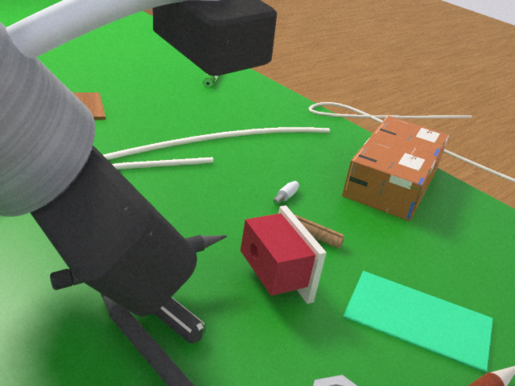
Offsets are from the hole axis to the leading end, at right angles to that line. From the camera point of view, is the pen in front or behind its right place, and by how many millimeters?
Behind, 5.6 mm
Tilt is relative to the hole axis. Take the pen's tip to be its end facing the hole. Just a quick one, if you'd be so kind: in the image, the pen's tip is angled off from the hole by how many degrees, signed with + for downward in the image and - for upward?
-4°
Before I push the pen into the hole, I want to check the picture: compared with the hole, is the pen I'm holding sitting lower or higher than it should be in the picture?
higher
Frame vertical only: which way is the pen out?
Toward the top
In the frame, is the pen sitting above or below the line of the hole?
Above
